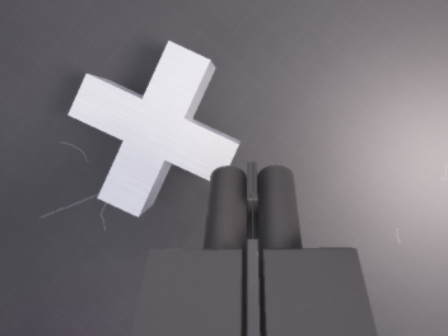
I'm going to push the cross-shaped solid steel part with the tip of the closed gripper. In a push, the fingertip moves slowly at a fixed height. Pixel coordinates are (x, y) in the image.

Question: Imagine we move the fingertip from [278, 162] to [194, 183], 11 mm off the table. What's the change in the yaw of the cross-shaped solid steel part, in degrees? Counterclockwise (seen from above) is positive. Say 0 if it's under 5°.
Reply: -30
